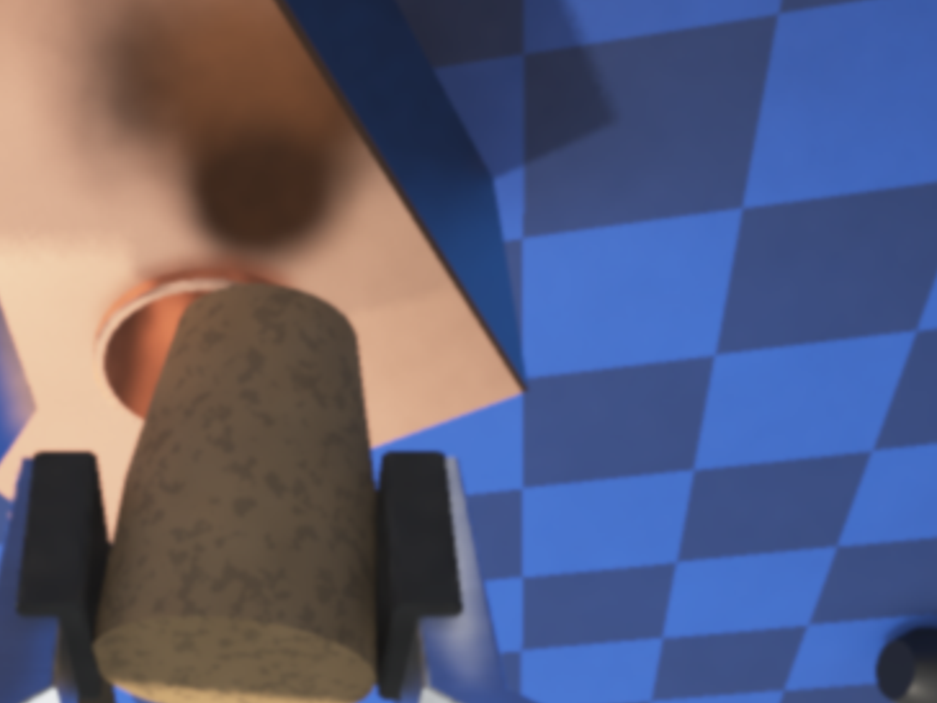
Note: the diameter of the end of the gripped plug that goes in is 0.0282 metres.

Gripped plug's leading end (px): x=266, y=340
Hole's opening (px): x=211, y=368
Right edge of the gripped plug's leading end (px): x=357, y=348
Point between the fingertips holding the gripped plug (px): x=239, y=503
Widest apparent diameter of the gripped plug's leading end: 182 px
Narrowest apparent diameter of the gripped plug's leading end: 106 px
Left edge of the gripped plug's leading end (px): x=176, y=333
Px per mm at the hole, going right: 7.5
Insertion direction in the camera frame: [0.00, -0.83, 0.55]
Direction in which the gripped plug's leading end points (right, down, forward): [0.10, -0.90, 0.42]
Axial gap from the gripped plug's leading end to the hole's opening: 10 mm
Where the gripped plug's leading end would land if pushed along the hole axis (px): x=265, y=278

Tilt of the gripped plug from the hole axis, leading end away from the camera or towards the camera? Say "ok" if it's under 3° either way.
Towards

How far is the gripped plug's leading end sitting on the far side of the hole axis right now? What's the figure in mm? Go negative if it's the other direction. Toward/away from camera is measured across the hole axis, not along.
-16

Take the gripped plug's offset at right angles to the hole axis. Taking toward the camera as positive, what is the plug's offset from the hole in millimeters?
16 mm
